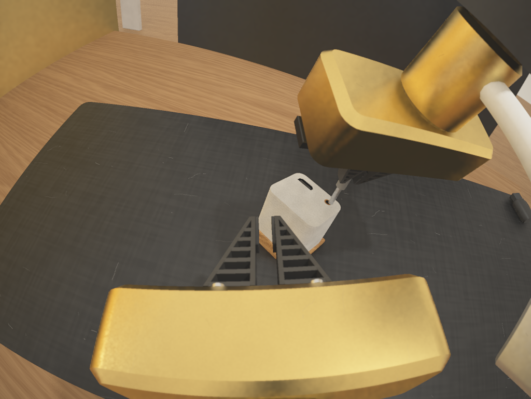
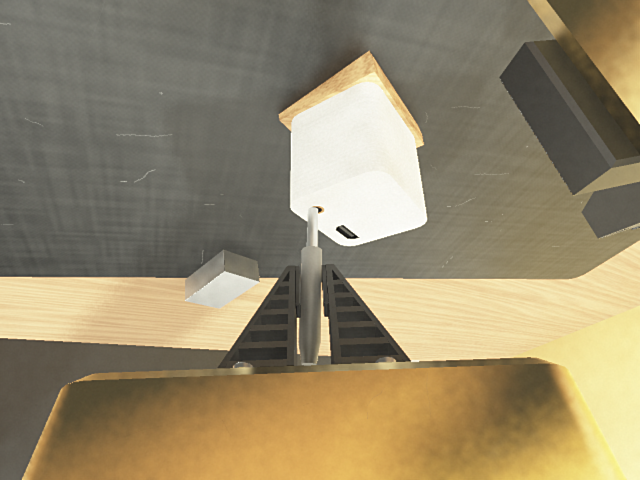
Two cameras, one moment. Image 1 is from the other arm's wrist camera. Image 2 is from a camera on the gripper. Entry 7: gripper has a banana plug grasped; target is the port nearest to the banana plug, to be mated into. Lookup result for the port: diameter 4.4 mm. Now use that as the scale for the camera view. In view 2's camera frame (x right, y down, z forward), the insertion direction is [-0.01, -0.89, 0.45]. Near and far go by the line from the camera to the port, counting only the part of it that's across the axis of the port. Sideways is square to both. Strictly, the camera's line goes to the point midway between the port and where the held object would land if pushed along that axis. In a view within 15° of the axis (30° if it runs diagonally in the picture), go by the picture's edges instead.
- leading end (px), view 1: (330, 203)
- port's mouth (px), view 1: (327, 202)
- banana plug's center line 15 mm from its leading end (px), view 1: (338, 189)
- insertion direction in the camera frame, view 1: [-0.26, 0.70, 0.67]
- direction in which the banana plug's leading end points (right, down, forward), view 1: [-0.29, 0.69, 0.66]
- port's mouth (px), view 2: (316, 210)
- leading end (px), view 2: (313, 208)
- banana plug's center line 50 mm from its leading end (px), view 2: (309, 336)
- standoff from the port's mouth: 0 mm
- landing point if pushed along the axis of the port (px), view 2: (313, 208)
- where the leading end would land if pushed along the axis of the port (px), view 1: (330, 203)

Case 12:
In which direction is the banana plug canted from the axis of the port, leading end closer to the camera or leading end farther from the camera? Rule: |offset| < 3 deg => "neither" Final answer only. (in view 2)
neither

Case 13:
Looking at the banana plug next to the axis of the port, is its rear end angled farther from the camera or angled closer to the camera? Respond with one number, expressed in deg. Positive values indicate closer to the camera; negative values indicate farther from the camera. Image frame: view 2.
0

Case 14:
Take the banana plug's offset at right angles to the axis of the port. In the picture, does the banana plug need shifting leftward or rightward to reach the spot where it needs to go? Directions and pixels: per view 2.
It needs shifting rightward.

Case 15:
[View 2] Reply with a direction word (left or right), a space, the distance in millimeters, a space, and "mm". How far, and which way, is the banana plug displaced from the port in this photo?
left 1 mm

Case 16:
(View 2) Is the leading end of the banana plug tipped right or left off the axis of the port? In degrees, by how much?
right, 2 deg

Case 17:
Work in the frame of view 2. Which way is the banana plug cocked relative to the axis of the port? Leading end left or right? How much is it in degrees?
right, 2 deg
